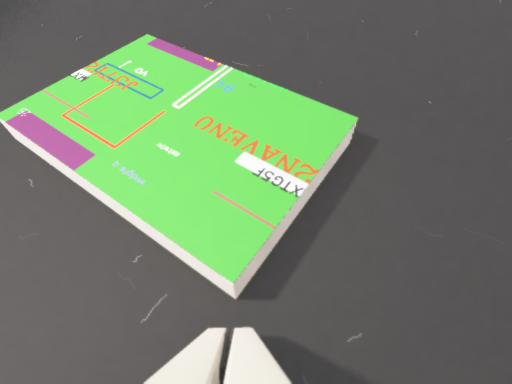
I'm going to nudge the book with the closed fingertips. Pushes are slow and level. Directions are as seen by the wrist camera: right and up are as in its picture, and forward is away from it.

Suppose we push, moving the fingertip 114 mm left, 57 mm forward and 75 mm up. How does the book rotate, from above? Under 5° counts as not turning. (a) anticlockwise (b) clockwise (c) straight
c

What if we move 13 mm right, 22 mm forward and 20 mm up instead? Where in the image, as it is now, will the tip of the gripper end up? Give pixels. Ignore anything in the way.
[263, 268]
